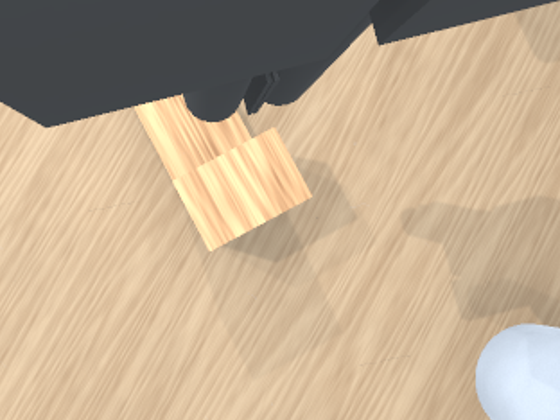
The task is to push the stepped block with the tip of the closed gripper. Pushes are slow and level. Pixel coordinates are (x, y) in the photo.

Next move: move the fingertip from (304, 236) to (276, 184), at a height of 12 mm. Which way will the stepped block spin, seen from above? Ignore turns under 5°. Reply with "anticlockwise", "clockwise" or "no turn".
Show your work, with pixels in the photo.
In the photo, it goes mostly up.
The center of mass is at (224, 175).
The push's line passes right of the center of mass.
Pushing up, right of the center of mass, turns it counterclockwise.
Answer: anticlockwise
